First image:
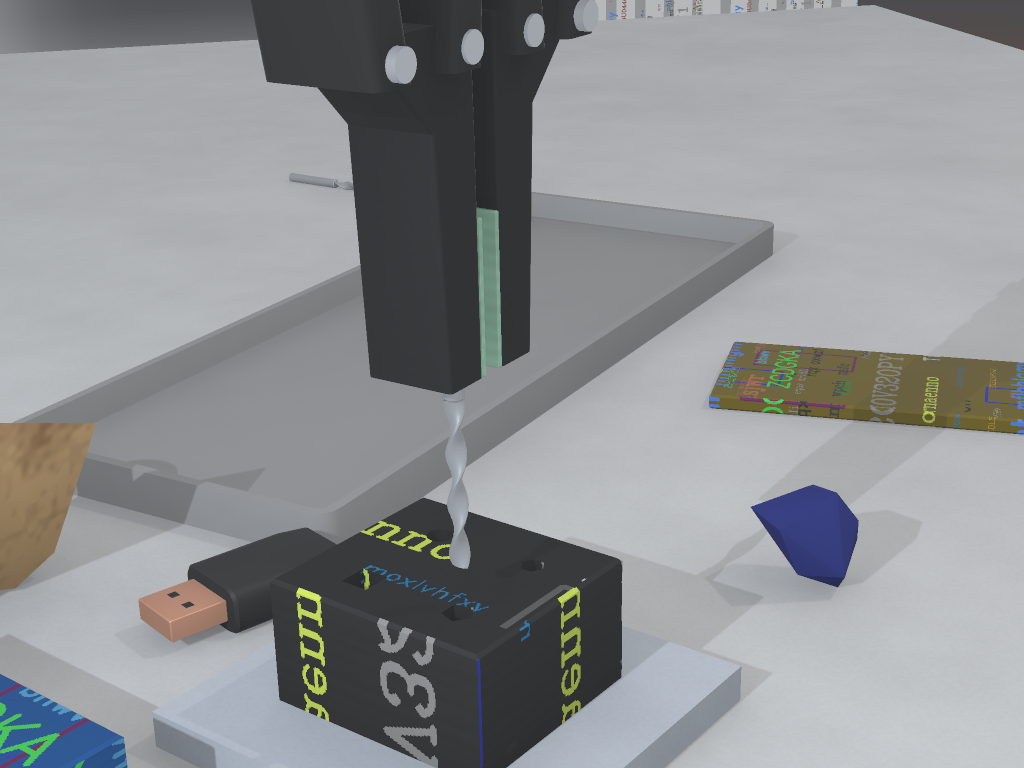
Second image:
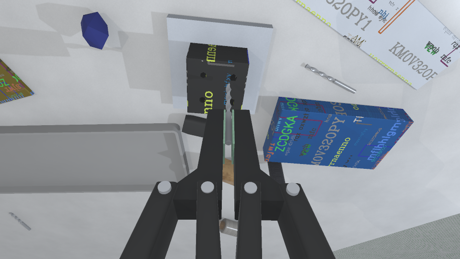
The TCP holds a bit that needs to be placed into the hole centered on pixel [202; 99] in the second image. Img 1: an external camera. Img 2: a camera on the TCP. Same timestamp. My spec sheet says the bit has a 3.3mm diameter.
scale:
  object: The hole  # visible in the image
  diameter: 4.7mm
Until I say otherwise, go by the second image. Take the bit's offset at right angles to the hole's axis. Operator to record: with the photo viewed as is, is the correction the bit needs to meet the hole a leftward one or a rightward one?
Leftward
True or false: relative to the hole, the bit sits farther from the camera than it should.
False
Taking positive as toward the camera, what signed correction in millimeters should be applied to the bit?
-17.7 mm
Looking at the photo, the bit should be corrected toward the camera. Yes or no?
No
